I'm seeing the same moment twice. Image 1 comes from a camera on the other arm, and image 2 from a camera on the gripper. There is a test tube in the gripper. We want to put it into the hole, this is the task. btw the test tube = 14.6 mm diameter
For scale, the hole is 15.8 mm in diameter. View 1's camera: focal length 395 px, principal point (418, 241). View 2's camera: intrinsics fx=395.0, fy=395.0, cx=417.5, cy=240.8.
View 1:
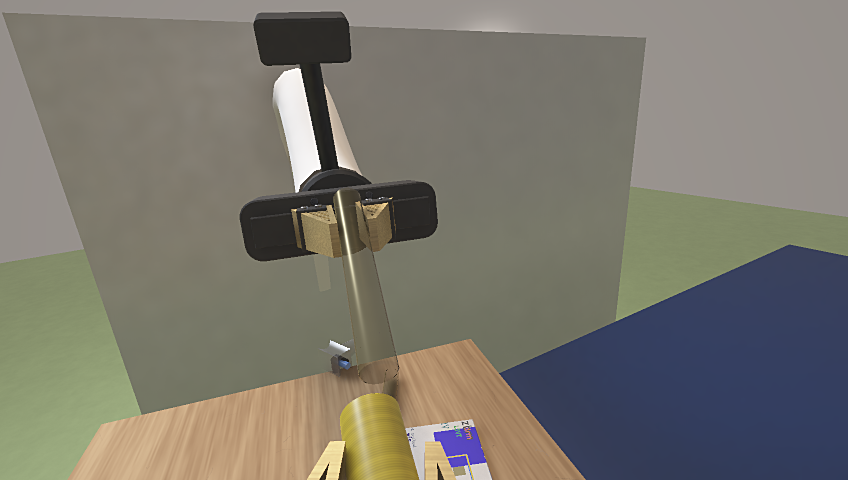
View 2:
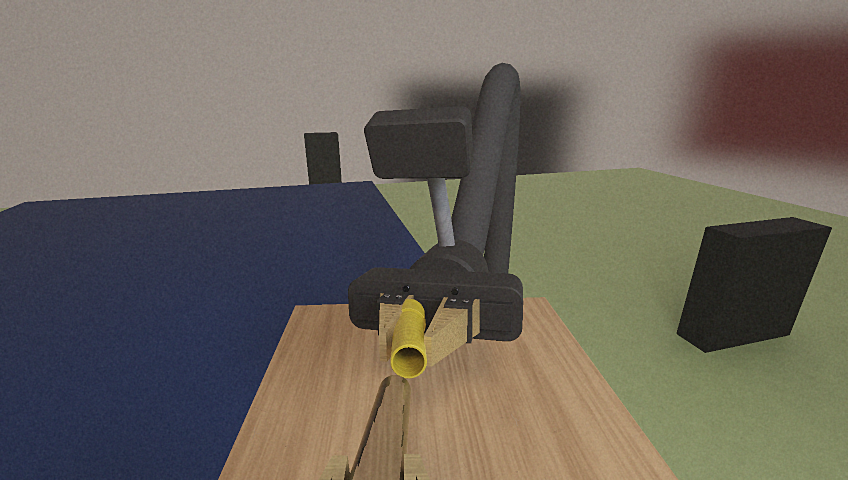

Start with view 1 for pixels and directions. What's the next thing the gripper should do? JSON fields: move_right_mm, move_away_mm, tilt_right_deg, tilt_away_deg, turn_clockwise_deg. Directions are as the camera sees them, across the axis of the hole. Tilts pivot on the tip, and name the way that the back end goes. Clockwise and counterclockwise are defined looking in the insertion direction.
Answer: {"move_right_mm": -5.8, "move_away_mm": -4.9, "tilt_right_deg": -3, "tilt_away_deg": 14, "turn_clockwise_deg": 0}
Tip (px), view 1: (379, 374)
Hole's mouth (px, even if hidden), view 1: (369, 413)
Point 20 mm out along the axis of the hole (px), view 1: (360, 365)
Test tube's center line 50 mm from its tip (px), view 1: (360, 272)
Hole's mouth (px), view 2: (408, 362)
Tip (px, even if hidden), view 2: (395, 390)
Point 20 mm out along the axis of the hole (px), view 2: (408, 383)
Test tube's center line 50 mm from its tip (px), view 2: (385, 438)
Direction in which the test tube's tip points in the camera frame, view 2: [0.00, 0.07, 1.00]
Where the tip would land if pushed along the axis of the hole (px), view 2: (396, 370)
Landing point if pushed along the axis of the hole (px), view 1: (390, 418)

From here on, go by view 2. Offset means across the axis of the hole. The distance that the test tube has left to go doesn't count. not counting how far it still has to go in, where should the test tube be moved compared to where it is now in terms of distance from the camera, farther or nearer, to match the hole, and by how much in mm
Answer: nearer, 5 mm

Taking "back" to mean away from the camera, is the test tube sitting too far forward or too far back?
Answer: too far back
